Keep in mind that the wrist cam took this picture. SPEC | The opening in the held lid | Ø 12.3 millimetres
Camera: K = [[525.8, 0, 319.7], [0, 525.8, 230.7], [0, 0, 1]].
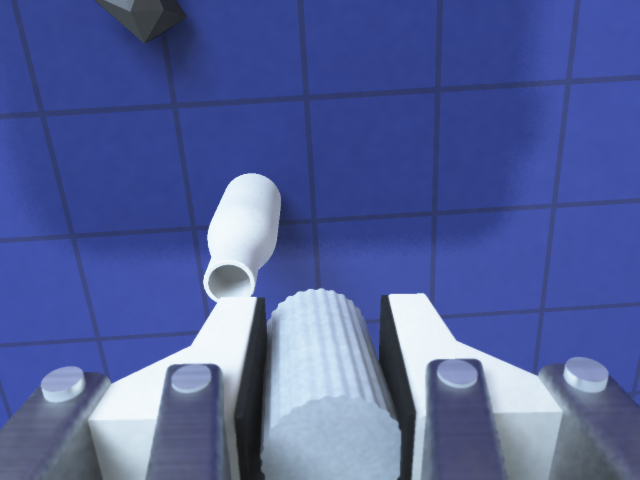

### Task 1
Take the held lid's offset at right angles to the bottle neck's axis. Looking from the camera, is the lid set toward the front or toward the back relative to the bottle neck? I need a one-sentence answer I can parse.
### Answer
It is set toward the back.
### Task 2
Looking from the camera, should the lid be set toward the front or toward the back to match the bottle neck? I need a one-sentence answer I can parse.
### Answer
It should be set toward the front.
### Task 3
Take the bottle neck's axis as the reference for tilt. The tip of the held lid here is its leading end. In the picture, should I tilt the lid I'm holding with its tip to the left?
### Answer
No
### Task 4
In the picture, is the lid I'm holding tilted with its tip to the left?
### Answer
Yes
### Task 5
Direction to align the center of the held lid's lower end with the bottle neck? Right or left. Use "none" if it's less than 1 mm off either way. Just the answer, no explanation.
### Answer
Left
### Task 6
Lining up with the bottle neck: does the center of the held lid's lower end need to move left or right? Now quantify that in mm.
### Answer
Left, 17.3 mm
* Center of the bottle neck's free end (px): (229, 283)
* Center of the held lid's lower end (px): (316, 335)
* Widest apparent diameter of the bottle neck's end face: 52 px
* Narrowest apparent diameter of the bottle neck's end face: 46 px
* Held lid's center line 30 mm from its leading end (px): (333, 453)
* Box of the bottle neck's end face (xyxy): [203, 260, 255, 306]
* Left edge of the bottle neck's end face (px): (203, 281)
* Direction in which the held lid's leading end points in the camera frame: [-0.08, -0.30, 0.95]
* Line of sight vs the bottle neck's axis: 28.4 degrees
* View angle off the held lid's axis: 29.2 degrees
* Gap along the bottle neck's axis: 14.7 mm
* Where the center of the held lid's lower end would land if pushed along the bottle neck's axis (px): (314, 295)
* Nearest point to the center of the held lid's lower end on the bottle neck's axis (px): (218, 322)
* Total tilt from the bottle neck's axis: 4.8 degrees
